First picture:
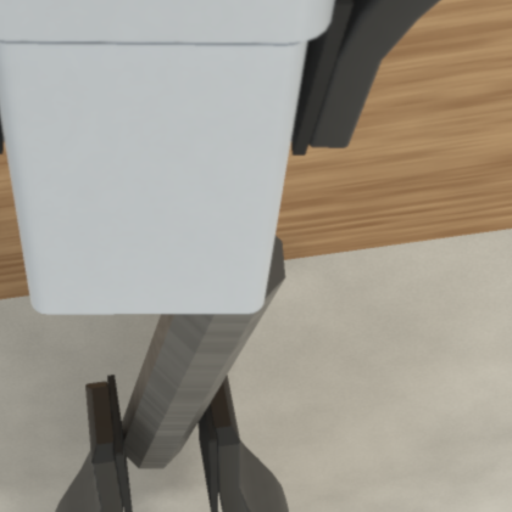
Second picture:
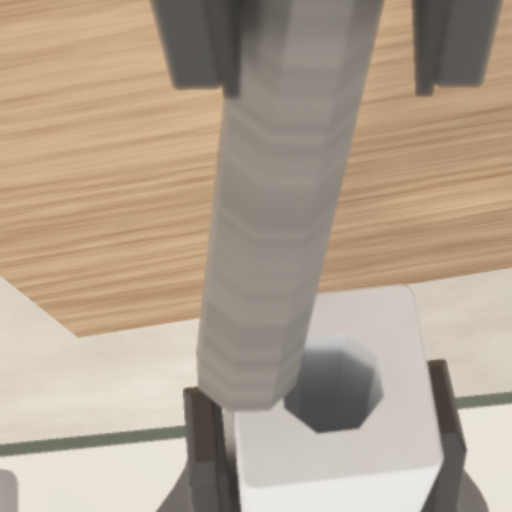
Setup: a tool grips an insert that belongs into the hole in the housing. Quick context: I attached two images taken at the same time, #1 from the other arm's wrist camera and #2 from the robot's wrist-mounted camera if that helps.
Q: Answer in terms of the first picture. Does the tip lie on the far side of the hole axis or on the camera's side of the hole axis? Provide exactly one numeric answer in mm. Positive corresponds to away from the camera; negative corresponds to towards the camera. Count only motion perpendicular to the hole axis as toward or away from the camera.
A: 1.2
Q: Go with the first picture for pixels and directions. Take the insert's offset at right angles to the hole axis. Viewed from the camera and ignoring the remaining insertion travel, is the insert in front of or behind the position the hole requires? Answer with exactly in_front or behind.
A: behind
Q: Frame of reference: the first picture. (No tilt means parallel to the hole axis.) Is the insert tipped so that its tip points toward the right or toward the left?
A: Its tip points toward the right.
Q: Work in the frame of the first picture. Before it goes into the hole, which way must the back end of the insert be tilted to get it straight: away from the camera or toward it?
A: The back end must be tilted 10° toward the camera.
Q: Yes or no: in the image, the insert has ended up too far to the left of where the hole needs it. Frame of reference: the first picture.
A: No
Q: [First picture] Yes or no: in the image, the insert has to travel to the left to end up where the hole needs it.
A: Yes
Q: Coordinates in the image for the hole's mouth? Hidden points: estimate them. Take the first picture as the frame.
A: [148, 221]
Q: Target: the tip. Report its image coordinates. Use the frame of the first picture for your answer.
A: [236, 258]
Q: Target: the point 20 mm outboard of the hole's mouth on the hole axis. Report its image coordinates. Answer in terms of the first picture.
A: [147, 312]
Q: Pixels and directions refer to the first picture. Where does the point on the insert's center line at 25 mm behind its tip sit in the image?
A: [203, 328]
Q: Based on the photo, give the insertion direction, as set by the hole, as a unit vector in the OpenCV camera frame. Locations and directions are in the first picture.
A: [0.03, -0.62, -0.78]
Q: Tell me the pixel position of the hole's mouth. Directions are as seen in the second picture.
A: [331, 382]
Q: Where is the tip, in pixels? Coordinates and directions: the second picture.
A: [245, 368]
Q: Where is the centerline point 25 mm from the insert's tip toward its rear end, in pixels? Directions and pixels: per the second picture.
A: [266, 246]
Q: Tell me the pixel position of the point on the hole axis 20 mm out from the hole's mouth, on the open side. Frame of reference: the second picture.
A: [339, 324]
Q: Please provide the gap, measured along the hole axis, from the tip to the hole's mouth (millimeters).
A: 8.0
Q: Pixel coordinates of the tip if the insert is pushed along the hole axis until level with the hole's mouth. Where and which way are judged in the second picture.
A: [246, 389]
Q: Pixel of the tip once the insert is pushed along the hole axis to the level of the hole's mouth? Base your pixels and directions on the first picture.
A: [241, 218]
